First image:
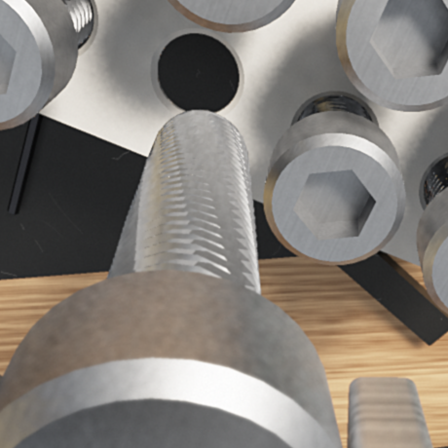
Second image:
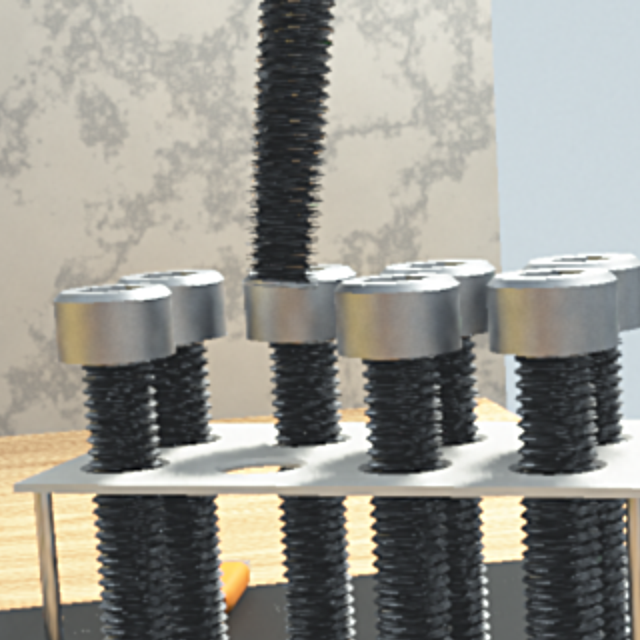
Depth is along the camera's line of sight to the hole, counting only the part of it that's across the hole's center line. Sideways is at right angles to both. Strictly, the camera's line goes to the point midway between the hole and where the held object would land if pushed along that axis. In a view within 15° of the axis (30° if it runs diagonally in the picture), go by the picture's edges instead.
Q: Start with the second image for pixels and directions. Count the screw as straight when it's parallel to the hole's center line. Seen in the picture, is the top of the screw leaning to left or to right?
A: right
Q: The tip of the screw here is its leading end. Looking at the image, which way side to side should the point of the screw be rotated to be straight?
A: Right
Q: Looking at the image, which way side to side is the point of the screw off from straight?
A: Left
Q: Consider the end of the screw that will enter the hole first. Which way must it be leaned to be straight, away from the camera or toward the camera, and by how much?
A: Away from the camera, 5°
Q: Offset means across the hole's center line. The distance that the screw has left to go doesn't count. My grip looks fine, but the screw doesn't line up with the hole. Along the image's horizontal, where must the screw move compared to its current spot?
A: To the left of it.
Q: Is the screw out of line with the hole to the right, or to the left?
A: right
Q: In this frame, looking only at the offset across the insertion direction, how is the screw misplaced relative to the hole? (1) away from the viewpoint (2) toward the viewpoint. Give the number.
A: 2
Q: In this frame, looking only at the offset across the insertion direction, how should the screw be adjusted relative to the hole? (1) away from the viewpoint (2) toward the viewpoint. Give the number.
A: 1
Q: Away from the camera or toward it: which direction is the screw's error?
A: Toward the camera.
